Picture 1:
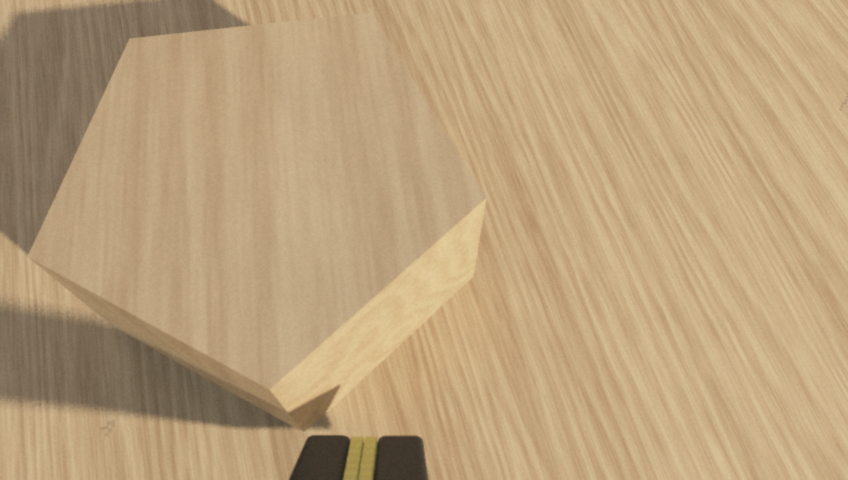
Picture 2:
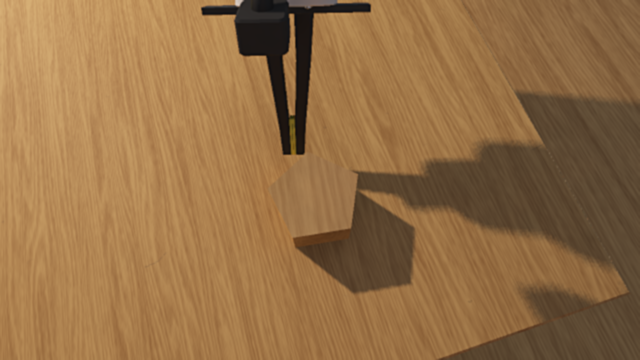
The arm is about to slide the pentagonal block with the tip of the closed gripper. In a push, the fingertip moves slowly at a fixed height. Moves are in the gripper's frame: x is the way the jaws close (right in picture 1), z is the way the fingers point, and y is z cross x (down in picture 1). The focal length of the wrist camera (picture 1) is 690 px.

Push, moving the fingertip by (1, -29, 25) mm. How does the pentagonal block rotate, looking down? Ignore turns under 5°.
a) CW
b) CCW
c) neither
b

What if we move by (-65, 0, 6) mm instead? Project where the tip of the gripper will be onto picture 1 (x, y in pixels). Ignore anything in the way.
(0, 444)
